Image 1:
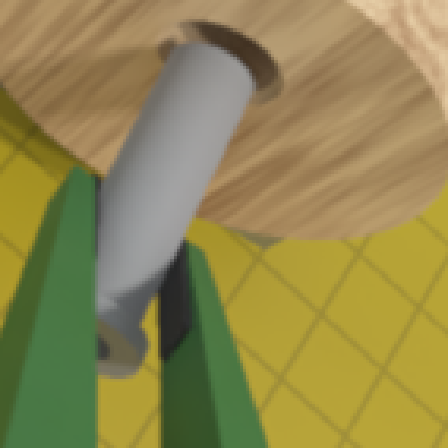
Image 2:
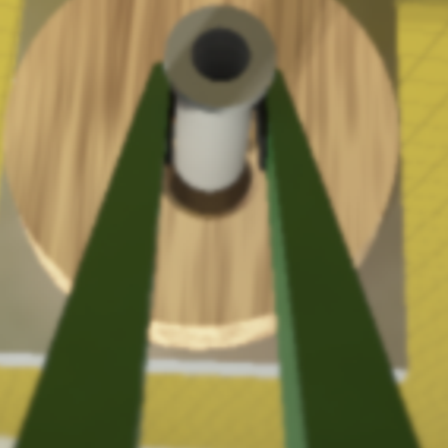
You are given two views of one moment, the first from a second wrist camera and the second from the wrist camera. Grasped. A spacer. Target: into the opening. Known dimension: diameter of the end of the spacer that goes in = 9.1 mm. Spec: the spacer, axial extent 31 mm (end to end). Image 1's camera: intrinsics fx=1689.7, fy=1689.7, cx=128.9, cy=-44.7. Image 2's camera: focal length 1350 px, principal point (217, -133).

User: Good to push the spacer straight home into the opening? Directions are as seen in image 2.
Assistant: Not yet. Tilt the spacer's back end 3 degrees left, pivoting on its tip. Shift the spacer 1.6 mm towards the camera. Then slide it straight in.
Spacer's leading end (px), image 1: (211, 73)
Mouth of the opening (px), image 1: (219, 64)
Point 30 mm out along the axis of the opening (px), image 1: (105, 324)
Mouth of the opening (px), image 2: (209, 169)
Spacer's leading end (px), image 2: (209, 156)
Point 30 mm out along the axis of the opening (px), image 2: (207, 74)
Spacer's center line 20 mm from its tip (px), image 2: (216, 95)
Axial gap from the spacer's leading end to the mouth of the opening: 0.4 mm
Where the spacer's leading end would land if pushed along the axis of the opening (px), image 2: (209, 157)
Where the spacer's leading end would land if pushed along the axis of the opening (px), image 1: (212, 70)

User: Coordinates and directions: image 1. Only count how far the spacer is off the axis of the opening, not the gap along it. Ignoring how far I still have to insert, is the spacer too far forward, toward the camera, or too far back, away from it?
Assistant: It's too far back.
